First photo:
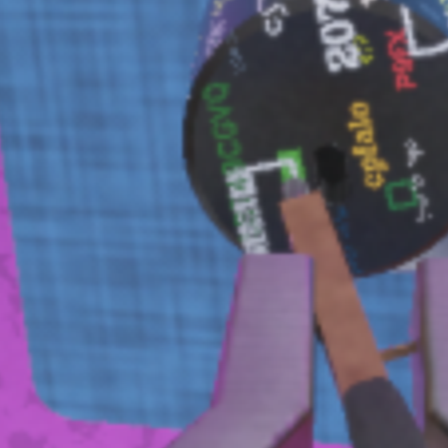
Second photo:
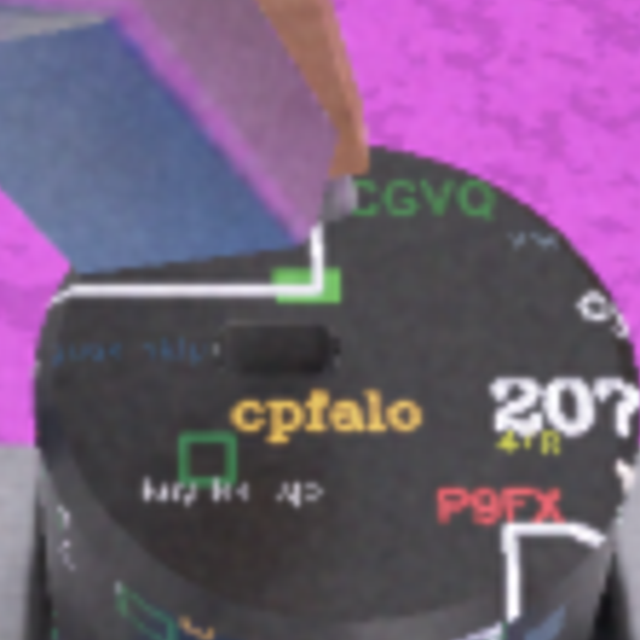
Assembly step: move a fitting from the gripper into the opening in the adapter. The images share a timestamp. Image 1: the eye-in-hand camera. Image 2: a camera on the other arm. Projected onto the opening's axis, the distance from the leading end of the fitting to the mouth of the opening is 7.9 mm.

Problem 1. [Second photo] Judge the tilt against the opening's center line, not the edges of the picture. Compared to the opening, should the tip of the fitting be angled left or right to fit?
Left.

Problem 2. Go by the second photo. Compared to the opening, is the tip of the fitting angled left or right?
Right.

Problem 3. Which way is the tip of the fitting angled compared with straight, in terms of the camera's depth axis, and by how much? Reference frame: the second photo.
Away from the camera, 9°

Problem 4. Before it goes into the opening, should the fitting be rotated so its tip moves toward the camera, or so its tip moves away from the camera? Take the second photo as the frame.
It should be rotated so its tip moves toward the camera.

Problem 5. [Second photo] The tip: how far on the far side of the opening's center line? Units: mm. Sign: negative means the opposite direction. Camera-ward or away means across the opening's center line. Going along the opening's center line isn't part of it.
3.6

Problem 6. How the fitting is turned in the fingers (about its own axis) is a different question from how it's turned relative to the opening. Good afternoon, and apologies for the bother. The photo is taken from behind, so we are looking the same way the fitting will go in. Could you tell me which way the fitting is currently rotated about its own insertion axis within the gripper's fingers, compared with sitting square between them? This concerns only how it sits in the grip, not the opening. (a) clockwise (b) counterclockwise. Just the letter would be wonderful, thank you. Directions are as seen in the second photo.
b

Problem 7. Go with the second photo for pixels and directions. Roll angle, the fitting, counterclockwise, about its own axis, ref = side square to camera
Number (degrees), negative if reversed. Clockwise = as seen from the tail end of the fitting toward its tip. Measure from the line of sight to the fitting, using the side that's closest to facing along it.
-14
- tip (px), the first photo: (297, 199)
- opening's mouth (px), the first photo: (331, 174)
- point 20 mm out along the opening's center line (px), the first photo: (336, 253)
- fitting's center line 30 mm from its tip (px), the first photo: (362, 388)
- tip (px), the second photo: (301, 205)
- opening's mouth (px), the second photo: (276, 347)
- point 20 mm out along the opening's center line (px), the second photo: (287, 106)
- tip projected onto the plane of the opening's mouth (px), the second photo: (296, 293)
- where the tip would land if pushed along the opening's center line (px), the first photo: (297, 171)
